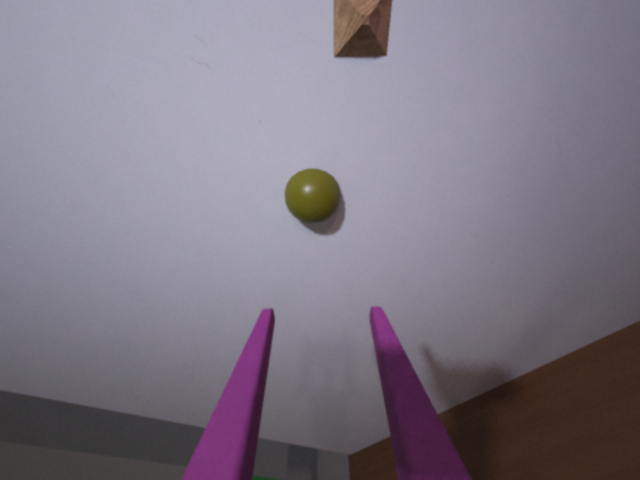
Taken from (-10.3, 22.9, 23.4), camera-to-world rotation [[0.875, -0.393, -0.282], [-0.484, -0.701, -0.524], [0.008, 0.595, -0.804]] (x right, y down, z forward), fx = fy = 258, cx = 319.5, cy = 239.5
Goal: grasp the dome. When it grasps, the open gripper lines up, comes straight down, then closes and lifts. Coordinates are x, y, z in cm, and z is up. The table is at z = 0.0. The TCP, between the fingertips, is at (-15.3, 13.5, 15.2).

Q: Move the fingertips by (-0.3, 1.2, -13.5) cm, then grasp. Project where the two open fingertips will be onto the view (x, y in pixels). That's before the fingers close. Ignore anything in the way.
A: (284, 184) and (337, 183)

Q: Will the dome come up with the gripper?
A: No

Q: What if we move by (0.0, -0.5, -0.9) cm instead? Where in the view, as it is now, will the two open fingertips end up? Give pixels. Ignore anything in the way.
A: (281, 305) and (370, 303)

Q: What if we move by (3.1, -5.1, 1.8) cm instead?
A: (375, 379) and (468, 377)

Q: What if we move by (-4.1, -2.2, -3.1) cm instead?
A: (249, 313) and (319, 312)

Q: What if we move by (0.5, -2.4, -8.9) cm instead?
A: (310, 238) and (368, 237)
